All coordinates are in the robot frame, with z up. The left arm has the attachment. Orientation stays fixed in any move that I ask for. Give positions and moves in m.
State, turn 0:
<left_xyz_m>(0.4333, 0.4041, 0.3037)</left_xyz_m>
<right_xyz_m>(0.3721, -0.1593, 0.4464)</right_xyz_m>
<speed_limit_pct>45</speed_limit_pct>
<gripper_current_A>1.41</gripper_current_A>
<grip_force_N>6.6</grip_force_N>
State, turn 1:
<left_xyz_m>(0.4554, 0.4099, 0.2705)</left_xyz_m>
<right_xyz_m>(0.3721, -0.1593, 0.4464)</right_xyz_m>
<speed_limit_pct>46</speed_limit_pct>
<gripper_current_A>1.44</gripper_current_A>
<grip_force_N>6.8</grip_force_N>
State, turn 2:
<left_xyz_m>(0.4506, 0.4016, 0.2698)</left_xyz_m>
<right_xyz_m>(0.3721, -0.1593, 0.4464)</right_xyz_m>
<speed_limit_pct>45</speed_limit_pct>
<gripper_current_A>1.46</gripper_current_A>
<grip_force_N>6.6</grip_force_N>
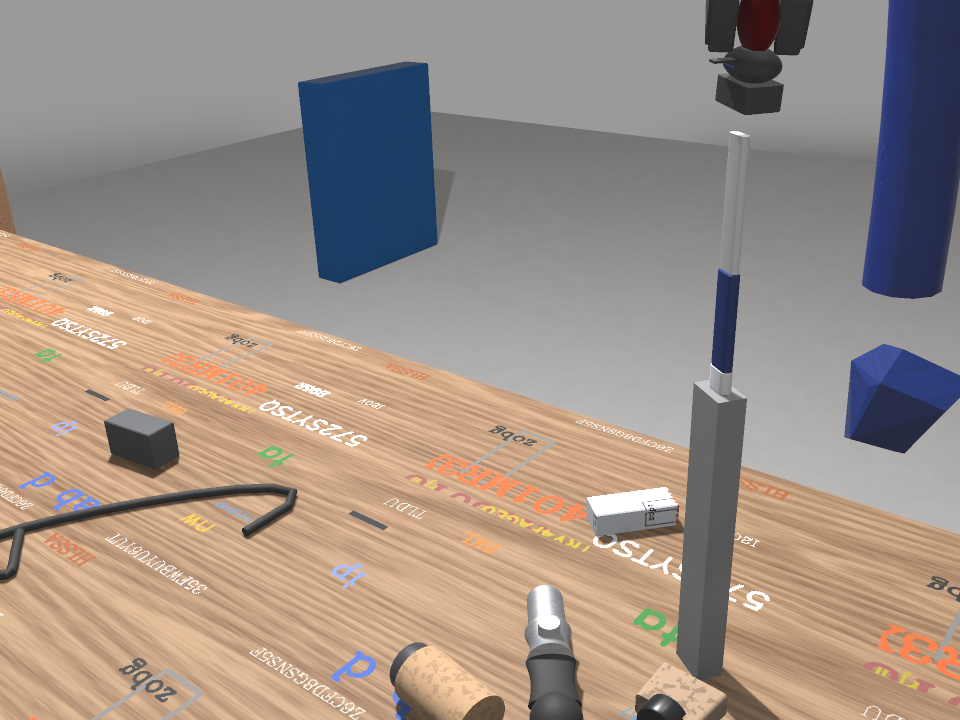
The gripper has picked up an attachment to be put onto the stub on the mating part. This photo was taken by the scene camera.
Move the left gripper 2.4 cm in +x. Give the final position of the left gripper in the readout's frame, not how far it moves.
(0.4746, 0.4016, 0.2698)
